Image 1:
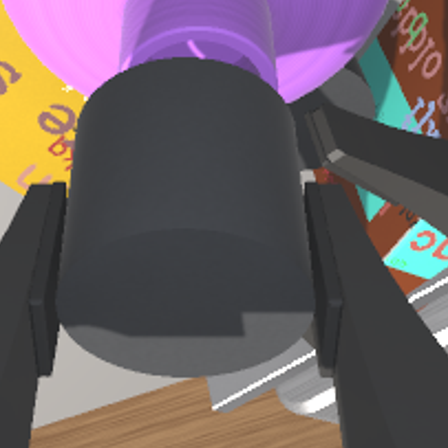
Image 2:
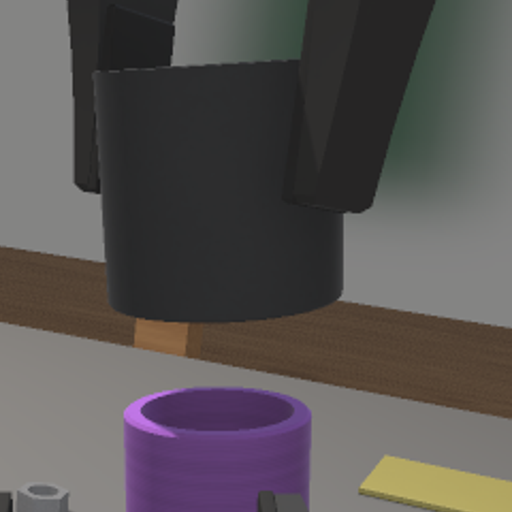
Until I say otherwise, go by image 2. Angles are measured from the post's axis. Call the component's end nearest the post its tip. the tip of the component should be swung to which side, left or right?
left
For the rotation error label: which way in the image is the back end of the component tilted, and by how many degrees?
Left, 2°
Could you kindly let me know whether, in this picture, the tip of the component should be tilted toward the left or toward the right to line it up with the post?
The tip should be tilted toward the left.
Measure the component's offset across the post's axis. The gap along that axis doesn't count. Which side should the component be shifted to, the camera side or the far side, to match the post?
The camera side, 3.6 mm.
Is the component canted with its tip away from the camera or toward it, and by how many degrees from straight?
Tip away from the camera, 2°
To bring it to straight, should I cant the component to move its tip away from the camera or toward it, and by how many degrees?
Tip toward the camera, 2°
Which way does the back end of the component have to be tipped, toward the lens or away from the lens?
Away from the lens
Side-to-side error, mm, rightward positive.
0.8 mm
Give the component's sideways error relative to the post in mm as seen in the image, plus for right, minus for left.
+0.8 mm
